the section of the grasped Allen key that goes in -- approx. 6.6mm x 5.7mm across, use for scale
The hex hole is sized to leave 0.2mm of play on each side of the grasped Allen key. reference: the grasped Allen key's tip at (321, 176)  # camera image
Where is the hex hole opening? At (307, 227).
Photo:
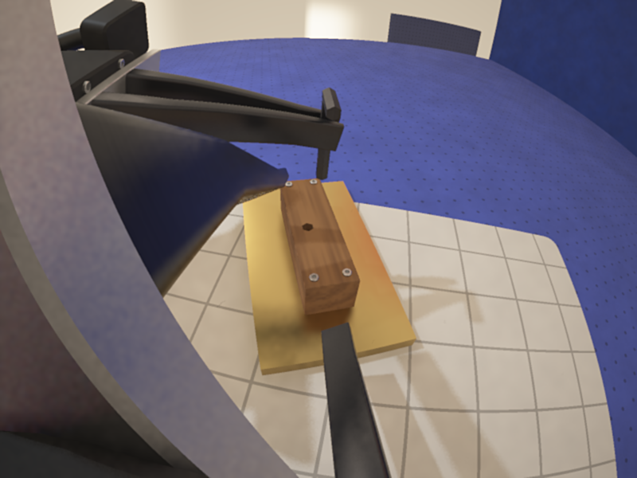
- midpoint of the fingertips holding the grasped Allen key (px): (337, 132)
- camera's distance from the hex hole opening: 18.4 cm
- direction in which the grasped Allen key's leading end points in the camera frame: [-0.07, 0.64, 0.76]
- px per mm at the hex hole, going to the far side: 1.2
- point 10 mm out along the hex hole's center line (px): (308, 213)
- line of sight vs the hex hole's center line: 48°
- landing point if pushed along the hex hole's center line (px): (318, 225)

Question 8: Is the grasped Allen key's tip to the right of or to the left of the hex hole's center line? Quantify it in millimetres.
right, 6.1 mm

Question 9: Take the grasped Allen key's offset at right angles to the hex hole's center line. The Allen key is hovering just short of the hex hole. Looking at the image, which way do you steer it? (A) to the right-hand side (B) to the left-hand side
B

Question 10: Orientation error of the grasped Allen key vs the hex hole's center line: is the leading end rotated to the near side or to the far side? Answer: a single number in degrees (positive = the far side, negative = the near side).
5

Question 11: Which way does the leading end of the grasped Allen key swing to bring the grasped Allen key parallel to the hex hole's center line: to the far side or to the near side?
near side

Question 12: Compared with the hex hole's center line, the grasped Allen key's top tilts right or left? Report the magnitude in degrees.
right, 1°

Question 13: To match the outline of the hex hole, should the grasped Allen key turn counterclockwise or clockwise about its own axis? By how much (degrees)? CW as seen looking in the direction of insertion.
Hard to tell from this view: somewhere between 18° clockwise and 13° counterclockwise. A closer look or another angle would help.

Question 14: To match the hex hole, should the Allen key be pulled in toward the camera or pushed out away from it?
Pulled in

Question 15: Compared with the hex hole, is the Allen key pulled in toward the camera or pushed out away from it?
Pushed out
